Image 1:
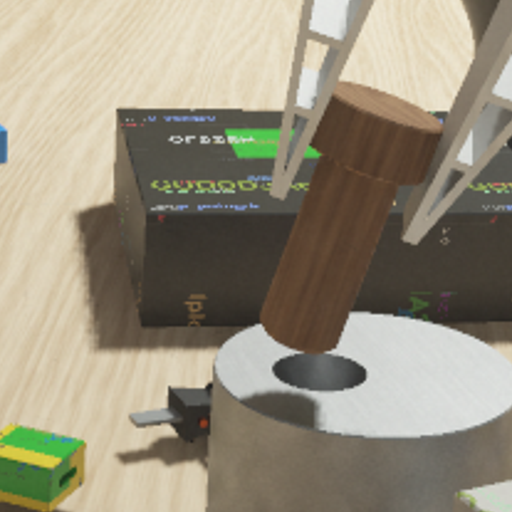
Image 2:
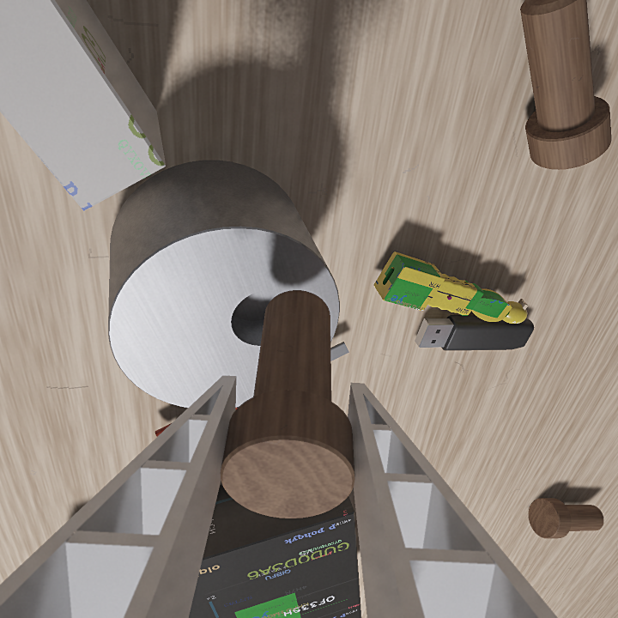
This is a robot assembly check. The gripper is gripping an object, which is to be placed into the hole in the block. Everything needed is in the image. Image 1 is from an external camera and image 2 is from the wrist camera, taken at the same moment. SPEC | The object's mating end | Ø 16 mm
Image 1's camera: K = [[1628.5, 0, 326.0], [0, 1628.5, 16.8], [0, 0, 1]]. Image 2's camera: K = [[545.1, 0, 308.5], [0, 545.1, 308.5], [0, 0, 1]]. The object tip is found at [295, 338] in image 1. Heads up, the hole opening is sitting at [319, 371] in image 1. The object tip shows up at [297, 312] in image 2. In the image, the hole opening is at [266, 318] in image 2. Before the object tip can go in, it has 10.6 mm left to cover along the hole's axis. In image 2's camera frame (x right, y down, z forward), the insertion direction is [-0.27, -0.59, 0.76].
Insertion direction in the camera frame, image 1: [-0.06, 0.98, 0.19]
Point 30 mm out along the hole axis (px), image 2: [293, 399]
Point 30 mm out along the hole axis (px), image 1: [329, 226]
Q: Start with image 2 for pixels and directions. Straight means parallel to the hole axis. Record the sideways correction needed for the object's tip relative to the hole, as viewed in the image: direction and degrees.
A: Left, 16°
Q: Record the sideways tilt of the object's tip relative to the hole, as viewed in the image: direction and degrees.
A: Right, 16°
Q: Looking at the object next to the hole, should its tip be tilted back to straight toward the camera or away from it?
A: Its tip should be tilted back toward the camera.
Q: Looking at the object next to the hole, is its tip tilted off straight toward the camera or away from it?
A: Its tip is tilted off away from the camera.
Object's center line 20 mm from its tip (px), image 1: [331, 243]
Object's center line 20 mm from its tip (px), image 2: [294, 368]
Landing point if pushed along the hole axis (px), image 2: [287, 288]
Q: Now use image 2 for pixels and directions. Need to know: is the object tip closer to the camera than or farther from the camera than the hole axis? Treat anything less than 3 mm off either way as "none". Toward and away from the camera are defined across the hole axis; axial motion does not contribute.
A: Closer
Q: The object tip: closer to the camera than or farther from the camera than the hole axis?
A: Closer
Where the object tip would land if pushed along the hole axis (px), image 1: [292, 389]
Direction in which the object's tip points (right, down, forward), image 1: [-0.34, 0.92, 0.16]
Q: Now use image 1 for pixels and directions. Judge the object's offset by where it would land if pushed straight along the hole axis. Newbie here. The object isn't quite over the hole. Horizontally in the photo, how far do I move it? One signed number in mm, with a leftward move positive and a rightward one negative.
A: -5 mm
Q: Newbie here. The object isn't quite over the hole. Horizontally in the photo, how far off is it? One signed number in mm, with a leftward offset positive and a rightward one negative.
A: +5 mm
